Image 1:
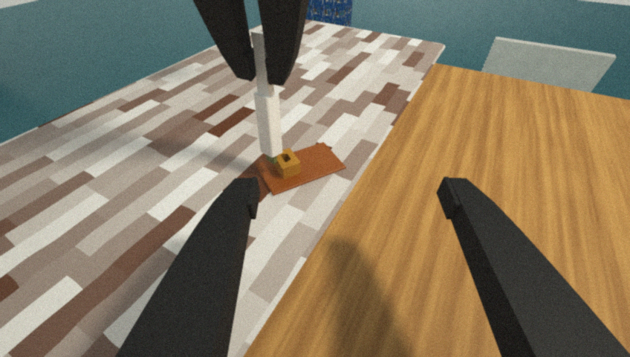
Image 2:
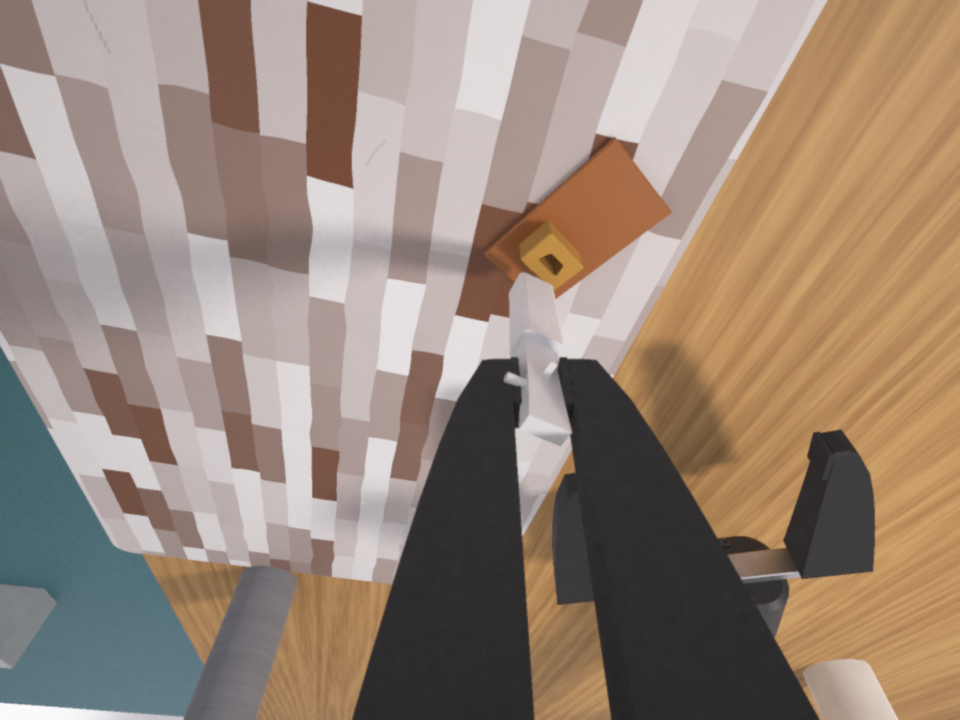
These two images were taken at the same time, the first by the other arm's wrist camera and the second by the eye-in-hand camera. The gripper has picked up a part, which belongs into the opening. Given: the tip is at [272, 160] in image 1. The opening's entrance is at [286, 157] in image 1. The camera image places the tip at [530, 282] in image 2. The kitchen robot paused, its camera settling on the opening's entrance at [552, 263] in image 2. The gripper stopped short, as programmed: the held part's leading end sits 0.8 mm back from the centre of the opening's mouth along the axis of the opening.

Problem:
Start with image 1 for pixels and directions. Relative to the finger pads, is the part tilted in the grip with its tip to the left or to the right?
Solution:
right
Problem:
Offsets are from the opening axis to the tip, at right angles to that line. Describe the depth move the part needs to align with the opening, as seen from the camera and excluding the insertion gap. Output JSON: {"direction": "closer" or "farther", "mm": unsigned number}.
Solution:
{"direction": "farther", "mm": 3}
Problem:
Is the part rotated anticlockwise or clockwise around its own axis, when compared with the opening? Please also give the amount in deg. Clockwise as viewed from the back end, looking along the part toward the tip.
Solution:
20.2° anticlockwise
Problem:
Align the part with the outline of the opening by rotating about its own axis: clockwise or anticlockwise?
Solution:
clockwise
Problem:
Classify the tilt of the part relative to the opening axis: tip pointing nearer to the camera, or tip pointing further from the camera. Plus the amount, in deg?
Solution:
8.0° nearer
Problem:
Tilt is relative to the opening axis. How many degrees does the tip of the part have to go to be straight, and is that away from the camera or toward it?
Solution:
8.0°, away from the camera
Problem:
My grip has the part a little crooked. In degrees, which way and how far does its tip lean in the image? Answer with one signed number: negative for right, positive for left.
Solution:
2.2°
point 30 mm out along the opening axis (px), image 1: [282, 121]
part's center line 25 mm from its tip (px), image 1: [269, 128]
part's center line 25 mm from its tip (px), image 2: [533, 314]
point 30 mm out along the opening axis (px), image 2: [561, 313]
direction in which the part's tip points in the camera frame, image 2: [0.05, -0.54, 0.84]
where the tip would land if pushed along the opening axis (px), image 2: [529, 281]
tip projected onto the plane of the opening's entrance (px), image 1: [272, 161]
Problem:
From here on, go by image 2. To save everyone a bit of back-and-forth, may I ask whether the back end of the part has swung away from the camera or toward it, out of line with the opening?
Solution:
Toward
